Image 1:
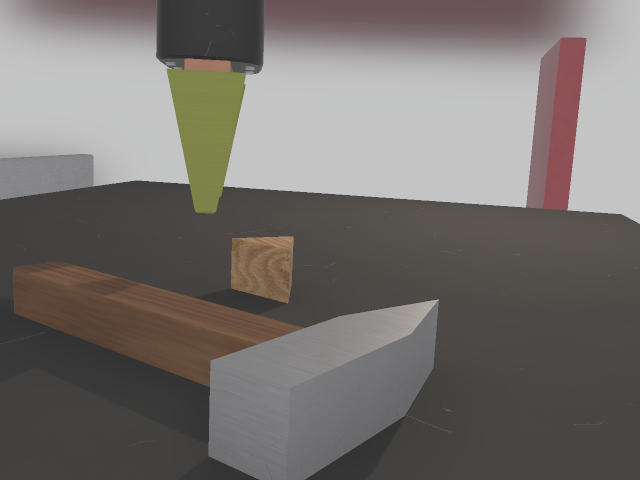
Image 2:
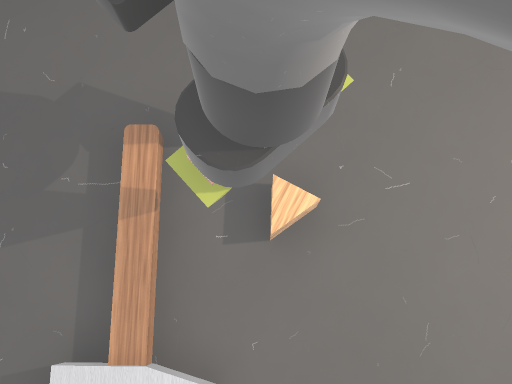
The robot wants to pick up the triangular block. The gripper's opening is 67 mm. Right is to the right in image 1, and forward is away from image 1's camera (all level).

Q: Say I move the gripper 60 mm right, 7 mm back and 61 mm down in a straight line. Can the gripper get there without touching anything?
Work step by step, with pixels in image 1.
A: Path of the gripper's tip: [209, 204] to [310, 317]
Height above the table: 49 mm to -13 mm
After 70 mm, a finger hits the table at [281, 281].
Answer: No
